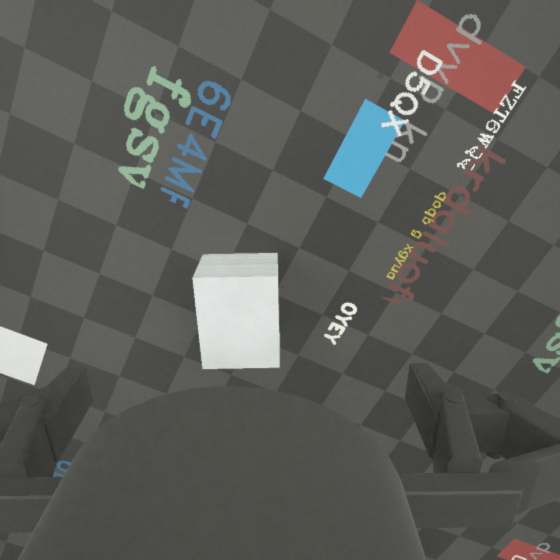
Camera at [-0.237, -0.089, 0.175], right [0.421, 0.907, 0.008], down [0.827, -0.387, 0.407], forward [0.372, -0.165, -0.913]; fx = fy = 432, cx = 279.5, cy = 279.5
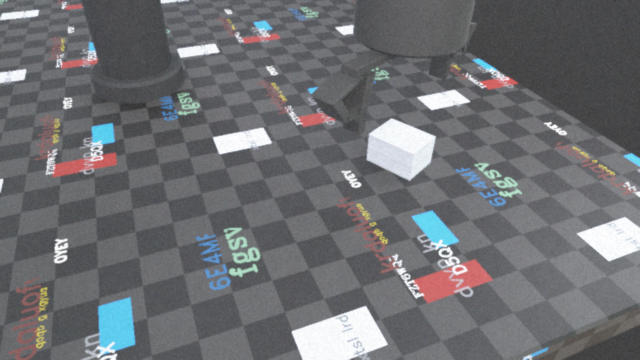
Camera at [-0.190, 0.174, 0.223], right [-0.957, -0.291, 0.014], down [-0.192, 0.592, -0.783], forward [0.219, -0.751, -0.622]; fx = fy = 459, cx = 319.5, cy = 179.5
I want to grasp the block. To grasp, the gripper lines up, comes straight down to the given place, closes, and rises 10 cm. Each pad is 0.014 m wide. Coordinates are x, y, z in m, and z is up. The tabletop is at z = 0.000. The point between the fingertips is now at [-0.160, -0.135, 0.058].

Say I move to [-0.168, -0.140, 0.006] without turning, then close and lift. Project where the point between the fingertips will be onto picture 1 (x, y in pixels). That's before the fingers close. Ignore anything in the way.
[237, 299]

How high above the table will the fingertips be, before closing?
0.006 m

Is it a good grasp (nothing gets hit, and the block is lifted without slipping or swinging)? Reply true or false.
true
